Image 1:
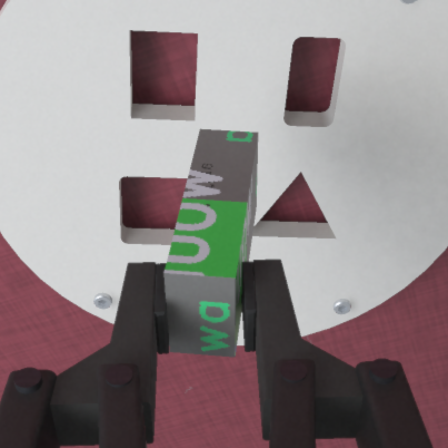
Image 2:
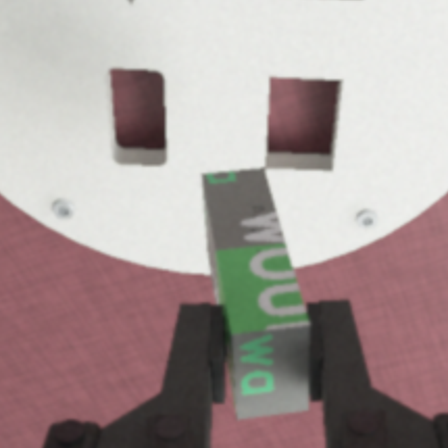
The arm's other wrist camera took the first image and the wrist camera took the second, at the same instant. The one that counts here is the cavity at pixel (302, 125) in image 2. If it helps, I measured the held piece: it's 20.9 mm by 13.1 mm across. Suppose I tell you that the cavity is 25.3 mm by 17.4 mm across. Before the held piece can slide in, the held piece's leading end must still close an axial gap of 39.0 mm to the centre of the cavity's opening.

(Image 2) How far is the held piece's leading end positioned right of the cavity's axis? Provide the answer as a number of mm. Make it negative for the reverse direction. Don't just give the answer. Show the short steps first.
Leading end at (234, 212), cavity at (302, 125)
Gap along the axis ≈ 39.0 mm
Pushed straight in, it lands at (236, 117)
Its miss has a component of 65.7 px left
Scale that way ≈ 4.14 px/mm
Offset = 65.7 / 4.14 = 15.9 mm
Answer: -15.9
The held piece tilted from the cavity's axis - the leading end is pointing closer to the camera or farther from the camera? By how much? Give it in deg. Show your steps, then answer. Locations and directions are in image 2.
Leading end at (234, 212)
30 mm back along its center line: (255, 304)
If it were straight, that would be at (233, 305)
The difference has a component of 0.2 px farther from the camera
At about 4.05 px/mm, that's 0.2 / 4.05 = 0.0 mm
Its rear end leans asin(0.0 / 30) = 0° that way
Answer: 0°
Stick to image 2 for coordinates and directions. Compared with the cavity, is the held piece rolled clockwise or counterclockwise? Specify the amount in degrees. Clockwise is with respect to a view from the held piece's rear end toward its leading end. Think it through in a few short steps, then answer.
Across its leading end, its midline runs from (203, 215) to (265, 209)
Matched to the cavity, that would run from (203, 213) to (265, 210)
So it's rolled about 4° counterclockwise
Answer: counterclockwise, 4°
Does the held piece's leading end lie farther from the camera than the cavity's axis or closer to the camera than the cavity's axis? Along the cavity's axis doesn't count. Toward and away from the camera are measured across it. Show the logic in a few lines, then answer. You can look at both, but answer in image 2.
Image 2: leading end at (234, 212), cavity at (302, 125)
Image 1: leading end at (229, 169), cavity at (163, 77)
Let g be the gap along the axis, d the offset away from image 2's camera, and s the offset to the right in image 2
s ≈ -15.9 mm
In image 2 it looks 16.4 mm out along the axis: 0.5 g + 0.86 d + 0.06 s = 16.4
In image 1 it looks 19.5 mm out along the axis: 0.48 g - 0.87 d + 0.09 s = 19.5
Solving: g = 39.0 mm, d = -2.5 mm
Answer: closer
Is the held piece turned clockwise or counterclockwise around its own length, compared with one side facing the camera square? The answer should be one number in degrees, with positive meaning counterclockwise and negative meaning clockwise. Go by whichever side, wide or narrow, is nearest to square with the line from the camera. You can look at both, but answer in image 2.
-8
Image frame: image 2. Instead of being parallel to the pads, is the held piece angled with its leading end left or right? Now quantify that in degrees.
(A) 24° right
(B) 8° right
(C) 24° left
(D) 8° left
D
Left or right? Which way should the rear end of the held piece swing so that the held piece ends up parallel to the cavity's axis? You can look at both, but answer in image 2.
left
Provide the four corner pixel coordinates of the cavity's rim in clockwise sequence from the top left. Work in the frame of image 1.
(129, 30), (198, 33), (195, 121), (130, 118)
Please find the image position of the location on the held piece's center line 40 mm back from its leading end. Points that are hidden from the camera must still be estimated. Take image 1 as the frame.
(207, 285)
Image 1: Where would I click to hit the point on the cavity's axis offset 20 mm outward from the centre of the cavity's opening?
(161, 118)
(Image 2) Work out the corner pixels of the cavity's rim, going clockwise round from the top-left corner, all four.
(269, 76), (343, 79), (333, 171), (264, 169)
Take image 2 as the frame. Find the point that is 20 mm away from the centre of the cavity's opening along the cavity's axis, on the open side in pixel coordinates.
(306, 171)
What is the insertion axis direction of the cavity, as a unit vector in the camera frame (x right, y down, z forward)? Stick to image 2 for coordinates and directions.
[-0.03, -0.69, 0.72]
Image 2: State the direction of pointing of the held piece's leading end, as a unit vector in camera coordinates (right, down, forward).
[-0.18, -0.68, 0.71]
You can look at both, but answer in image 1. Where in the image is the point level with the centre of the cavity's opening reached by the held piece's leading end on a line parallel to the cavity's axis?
(224, 84)
